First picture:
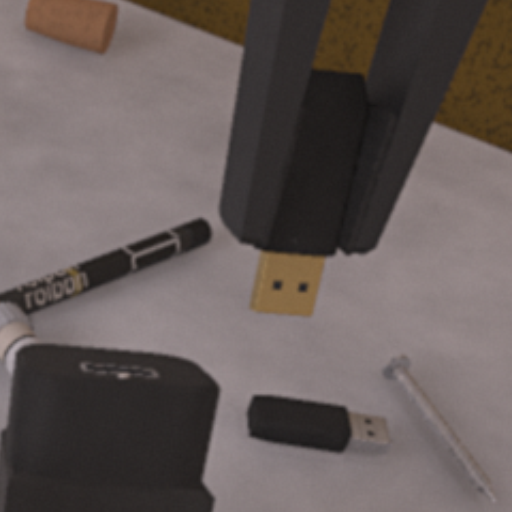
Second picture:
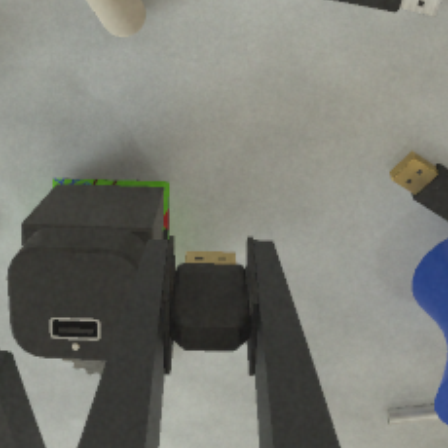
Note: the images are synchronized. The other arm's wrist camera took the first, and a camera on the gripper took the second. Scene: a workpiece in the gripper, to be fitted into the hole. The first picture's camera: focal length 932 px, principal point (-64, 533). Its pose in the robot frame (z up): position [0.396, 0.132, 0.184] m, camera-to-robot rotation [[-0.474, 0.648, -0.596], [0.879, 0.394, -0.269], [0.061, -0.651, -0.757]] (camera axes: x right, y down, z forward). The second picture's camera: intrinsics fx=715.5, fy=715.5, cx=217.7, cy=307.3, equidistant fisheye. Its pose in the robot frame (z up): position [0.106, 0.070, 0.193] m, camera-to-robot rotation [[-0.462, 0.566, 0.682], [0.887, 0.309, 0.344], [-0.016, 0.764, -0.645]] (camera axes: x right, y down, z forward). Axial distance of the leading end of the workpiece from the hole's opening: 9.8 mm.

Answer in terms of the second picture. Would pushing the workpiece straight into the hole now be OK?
No. Roll the workpiece 2 degrees clockwise, as seen from its back end. Move the workpiece 29.3 mm left and 31.8 mm farther from the camera. Then guide it straight in.
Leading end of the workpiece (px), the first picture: (280, 313)
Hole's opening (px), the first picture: (119, 370)
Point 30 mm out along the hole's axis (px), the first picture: (145, 199)
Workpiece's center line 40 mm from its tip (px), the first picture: (326, 100)
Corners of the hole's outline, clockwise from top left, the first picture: (83, 364), (149, 370), (155, 376), (87, 370)
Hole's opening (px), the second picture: (74, 328)
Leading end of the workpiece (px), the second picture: (210, 260)
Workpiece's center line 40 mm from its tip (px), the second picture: (210, 328)
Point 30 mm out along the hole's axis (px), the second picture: (52, 382)
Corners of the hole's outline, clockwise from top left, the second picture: (52, 319), (97, 321), (97, 338), (52, 336)
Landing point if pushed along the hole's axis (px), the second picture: (210, 247)
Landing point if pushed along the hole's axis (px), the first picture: (269, 360)

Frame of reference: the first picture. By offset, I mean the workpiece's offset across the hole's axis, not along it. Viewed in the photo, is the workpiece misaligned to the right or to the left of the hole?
Right

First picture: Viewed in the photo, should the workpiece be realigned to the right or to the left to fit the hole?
Left

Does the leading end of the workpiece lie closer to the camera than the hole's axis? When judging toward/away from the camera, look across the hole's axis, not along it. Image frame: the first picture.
No

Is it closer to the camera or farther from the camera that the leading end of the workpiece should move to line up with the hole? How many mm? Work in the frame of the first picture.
Closer, 33.0 mm
